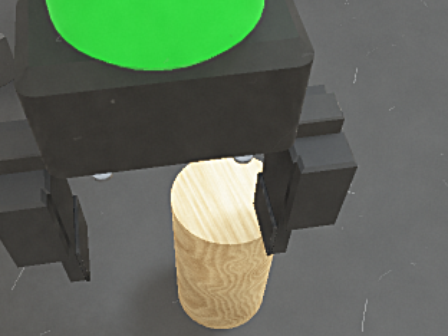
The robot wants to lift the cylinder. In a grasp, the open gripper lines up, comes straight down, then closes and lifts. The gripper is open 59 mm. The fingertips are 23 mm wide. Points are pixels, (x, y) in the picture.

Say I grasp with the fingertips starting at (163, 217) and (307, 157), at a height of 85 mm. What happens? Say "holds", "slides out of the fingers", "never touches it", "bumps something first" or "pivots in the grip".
never touches it
